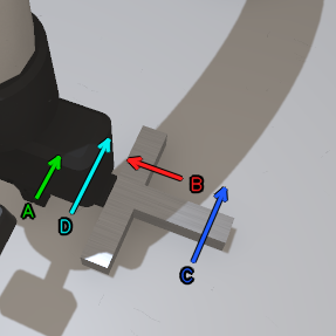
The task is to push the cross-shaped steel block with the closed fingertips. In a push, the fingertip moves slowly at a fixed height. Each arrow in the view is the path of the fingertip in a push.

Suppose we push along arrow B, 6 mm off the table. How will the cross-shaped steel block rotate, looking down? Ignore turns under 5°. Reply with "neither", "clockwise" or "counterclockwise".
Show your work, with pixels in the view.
The push goes from (180, 178) to (129, 160).
In the view, it goes mostly left.
The center of mass is at (126, 196).
The push's line passes above the center of mass.
Pushing left, above the center of mass, turns it counterclockwise.
Answer: counterclockwise
